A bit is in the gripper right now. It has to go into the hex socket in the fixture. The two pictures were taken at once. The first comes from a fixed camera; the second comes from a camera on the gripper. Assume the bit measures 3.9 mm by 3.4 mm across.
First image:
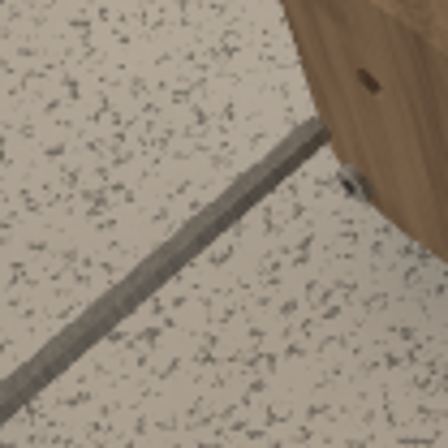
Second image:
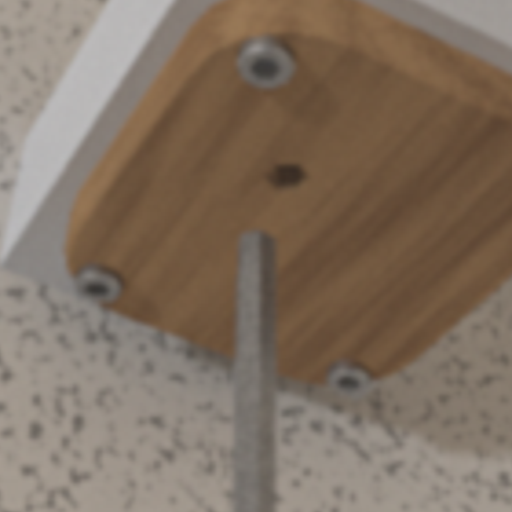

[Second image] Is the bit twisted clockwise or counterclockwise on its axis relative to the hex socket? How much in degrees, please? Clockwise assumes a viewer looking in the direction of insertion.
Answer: Unclear from this view: somewhere between 0 deg and 31 deg counterclockwise. A closer look or another angle would help.

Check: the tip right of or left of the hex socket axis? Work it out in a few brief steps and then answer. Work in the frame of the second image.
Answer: Tip at [256, 240], hex socket at [287, 178]
Gap along the axis ≈ 6.6 mm
Pushed straight in, it lands at [261, 188]
Its miss has a component of 25.6 px left
Scale that way ≈ 10.25 px/mm
Offset = 25.6 / 10.25 = 2.5 mm
Answer: left

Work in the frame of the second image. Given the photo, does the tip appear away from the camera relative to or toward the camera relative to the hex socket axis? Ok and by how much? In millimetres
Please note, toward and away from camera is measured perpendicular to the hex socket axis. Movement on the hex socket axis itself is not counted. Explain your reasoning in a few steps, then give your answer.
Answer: The second image: tip at [256, 240], hex socket at [287, 178]
The first image: tip at [321, 126], hex socket at [370, 82]
Let g be the gap along the axis, d the offset away from the second image's camera, and s the offset to the right in the second image
s ≈ -2.5 mm
In the second image it looks 6.1 mm out along the axis: 0.74 g + 0.67 d + 0.01 s = 6.1
In the first image it looks 0.6 mm across the axis (down is positive): 0.9 d + 0.43 s = 0.6
Solving: g = 6.6 mm, d = 1.9 mm
Answer: away, 1.9 mm

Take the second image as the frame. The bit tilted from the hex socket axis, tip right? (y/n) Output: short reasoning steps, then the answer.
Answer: Tip at [256, 240]
20 mm back along its center line: [254, 419]
If it were straight, that would be at [241, 415]
The difference has a component of 13.2 px right
At about 11.32 px/mm, that's 13.2 / 11.32 = 1.2 mm
Its rear end leans asin(1.2 / 20) = 3° that way, so its tip points left
Answer: no

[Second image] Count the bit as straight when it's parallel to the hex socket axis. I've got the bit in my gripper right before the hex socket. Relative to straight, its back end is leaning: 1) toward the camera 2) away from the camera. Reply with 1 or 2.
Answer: 2

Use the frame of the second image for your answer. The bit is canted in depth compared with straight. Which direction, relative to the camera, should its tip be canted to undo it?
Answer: Away from the camera
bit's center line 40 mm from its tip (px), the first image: [48, 362]
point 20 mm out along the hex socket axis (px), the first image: [230, 190]
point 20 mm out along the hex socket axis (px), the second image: [275, 344]
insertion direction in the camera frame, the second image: [0.07, -0.83, 0.56]
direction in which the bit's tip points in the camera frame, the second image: [0.01, -0.85, 0.53]
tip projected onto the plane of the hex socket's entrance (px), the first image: [366, 92]
